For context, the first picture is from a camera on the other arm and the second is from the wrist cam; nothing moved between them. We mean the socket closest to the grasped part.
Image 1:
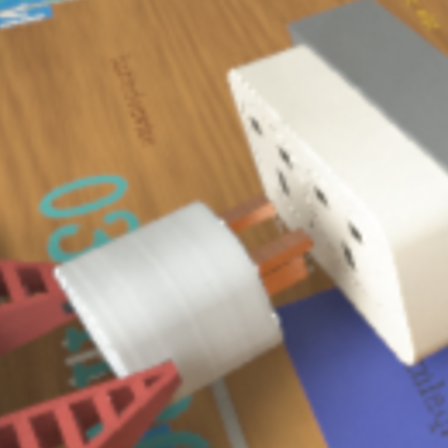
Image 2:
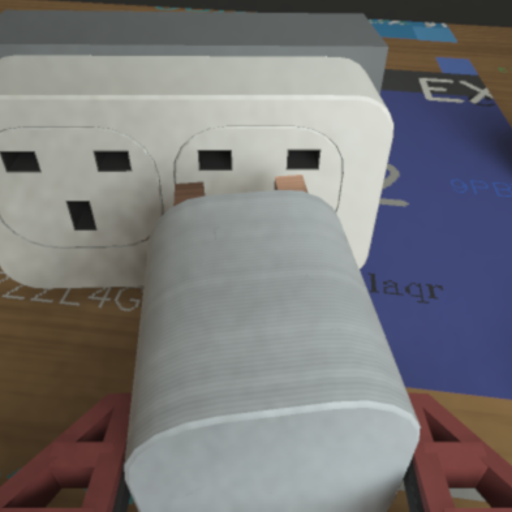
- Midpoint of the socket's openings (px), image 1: (344, 238)
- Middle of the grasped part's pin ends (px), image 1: (296, 243)
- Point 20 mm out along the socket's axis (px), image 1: (283, 266)
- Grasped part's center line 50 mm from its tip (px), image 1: (136, 327)
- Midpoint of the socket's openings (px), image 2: (259, 191)
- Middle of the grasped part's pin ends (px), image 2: (241, 217)
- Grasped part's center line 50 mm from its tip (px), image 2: (267, 425)
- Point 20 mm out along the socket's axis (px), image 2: (262, 242)
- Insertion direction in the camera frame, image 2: [-0.05, -0.60, 0.80]
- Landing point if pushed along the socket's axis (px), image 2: (240, 185)
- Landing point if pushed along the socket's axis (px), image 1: (335, 226)
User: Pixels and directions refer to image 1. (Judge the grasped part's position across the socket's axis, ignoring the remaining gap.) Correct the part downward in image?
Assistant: Yes
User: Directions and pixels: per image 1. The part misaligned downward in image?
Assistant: No
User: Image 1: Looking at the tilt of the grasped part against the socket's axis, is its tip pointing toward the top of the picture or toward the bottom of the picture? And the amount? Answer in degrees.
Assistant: Up, 3 degrees
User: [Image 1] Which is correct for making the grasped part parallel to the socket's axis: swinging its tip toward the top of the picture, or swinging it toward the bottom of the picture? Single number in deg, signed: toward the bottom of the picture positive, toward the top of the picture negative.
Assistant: 3
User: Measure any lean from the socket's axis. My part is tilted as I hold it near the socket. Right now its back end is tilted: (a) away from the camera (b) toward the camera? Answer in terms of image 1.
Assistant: b
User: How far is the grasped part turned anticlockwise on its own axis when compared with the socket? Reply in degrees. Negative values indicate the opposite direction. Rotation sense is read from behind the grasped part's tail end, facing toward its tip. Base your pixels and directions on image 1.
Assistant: 1
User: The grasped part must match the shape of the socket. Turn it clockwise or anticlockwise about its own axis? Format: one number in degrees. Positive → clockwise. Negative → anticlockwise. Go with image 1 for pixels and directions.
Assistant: 1
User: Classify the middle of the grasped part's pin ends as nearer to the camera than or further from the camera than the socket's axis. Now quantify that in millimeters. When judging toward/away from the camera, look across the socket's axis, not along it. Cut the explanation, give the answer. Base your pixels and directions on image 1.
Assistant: Further, 3 mm
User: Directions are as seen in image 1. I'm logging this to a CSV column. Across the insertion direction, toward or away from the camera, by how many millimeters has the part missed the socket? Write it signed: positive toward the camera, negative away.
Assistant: -3
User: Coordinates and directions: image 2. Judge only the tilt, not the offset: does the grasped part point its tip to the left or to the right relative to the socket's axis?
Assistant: Left
